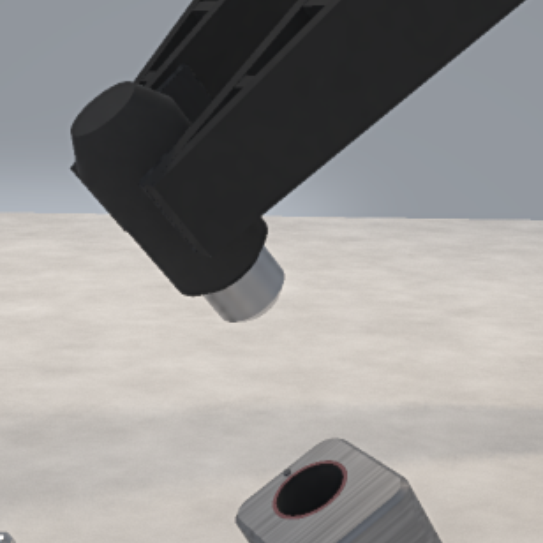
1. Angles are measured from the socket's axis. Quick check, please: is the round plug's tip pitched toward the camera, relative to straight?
No

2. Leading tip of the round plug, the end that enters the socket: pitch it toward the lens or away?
Toward the lens

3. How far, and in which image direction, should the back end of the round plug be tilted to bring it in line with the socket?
8° to the right

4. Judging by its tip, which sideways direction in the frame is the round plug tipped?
Right

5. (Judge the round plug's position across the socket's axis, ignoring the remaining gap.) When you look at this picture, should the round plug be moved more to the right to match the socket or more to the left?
left

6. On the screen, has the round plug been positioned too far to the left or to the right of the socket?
It has been positioned too far to the right.

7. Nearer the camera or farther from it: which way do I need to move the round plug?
Nearer the camera.

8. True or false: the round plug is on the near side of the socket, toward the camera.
False

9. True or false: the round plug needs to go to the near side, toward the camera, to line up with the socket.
True
